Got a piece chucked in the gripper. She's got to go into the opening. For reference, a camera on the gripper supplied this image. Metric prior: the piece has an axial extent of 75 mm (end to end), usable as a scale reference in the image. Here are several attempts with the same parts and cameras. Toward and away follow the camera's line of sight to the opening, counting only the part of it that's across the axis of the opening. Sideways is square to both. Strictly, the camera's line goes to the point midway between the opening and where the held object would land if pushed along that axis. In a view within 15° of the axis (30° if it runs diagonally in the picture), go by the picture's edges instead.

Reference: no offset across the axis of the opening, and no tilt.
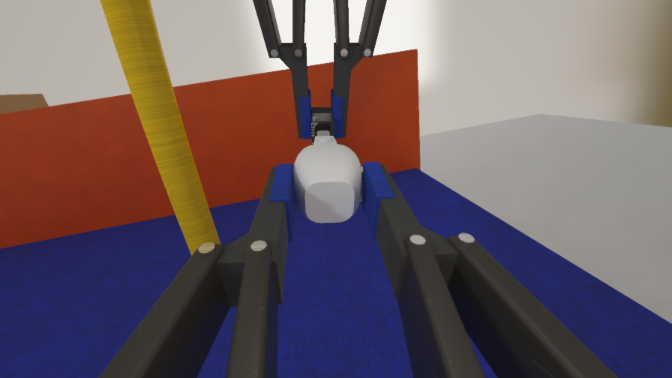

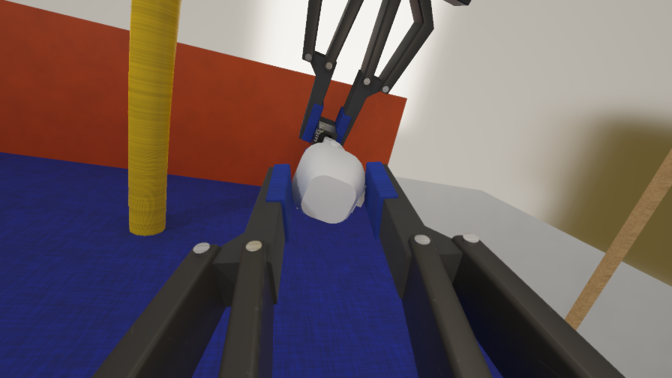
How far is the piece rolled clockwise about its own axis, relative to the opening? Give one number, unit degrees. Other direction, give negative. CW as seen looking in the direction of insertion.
3

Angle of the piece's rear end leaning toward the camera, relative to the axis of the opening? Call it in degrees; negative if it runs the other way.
3

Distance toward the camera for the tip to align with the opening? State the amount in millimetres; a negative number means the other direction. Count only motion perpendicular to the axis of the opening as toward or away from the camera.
-4.9
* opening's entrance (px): (323, 145)

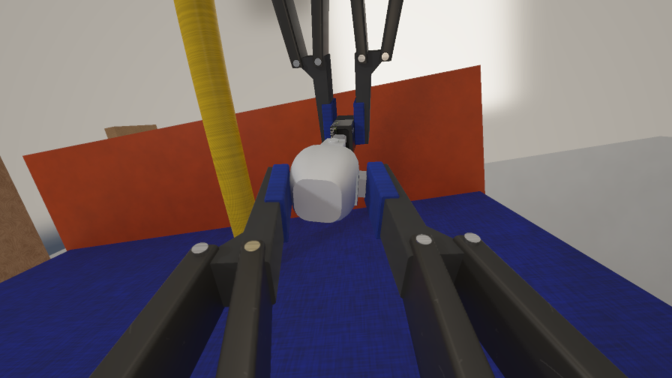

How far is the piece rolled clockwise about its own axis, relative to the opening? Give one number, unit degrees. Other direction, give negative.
4

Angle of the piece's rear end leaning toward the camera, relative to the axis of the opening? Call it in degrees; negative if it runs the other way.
-2

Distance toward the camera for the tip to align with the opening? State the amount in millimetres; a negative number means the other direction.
-0.1
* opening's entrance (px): (341, 142)

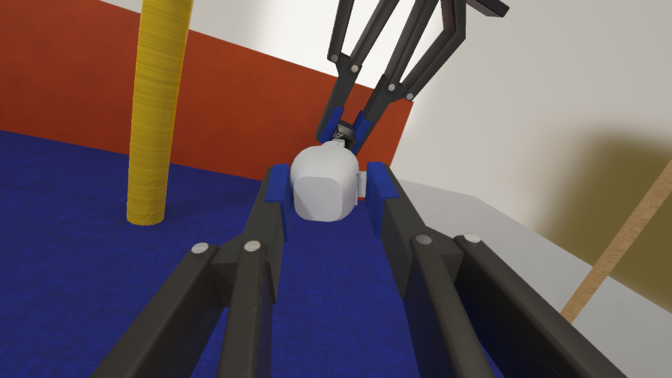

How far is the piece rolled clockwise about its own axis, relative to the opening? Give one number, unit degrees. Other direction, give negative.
-25

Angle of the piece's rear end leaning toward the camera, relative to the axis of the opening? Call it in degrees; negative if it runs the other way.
7

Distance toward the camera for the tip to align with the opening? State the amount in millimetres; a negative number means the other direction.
-5.4
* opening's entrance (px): (341, 149)

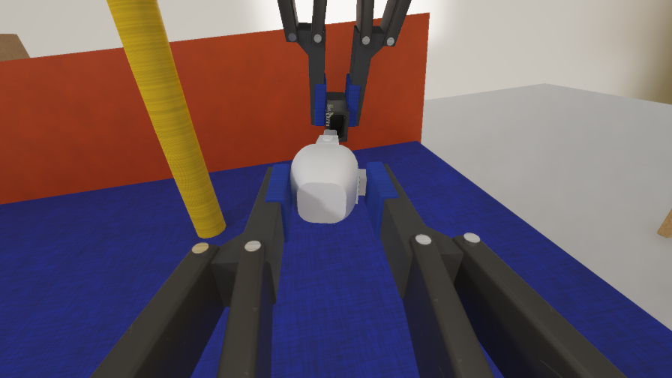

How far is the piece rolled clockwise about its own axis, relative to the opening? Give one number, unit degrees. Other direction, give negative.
-2

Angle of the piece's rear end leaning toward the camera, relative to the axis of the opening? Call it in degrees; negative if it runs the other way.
8

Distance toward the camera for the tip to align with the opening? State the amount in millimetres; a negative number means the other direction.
4.3
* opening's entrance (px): (337, 127)

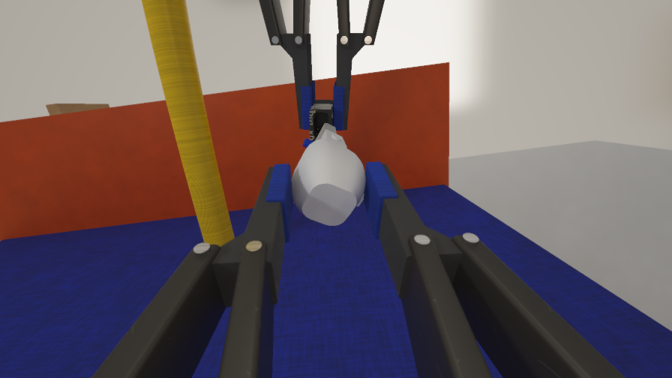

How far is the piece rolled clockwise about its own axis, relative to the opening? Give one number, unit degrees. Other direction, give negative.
28

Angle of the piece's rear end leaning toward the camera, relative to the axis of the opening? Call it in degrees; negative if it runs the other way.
-6

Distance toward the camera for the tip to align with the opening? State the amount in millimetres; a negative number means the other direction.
1.7
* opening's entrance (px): (320, 126)

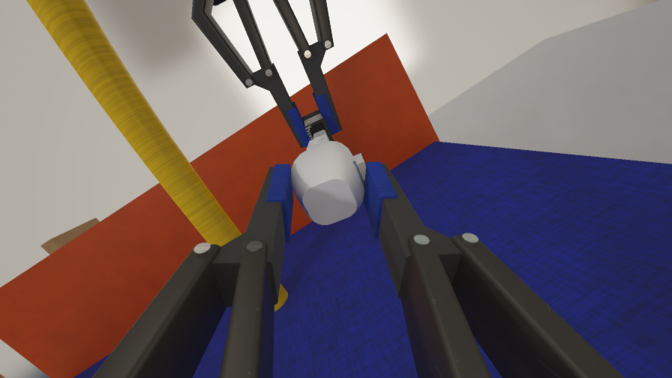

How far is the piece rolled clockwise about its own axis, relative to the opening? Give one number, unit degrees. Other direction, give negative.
-1

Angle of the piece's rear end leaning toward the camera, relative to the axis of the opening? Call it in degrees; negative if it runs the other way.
-4

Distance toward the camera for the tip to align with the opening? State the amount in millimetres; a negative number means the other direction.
-0.3
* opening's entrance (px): (320, 136)

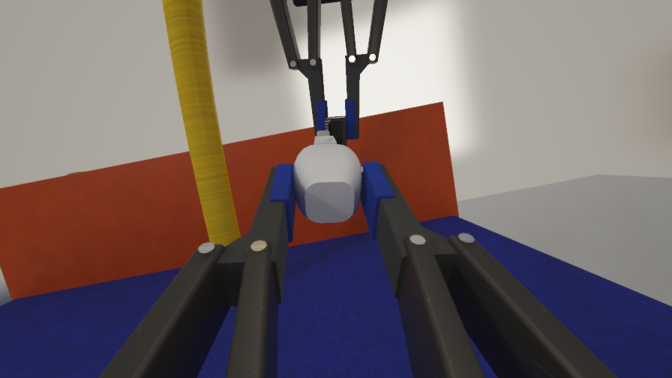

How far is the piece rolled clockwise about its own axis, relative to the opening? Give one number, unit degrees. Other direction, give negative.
4

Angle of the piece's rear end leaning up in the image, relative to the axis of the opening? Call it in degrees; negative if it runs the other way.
-14

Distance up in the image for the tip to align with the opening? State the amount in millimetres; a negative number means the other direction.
2.7
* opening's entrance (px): (335, 133)
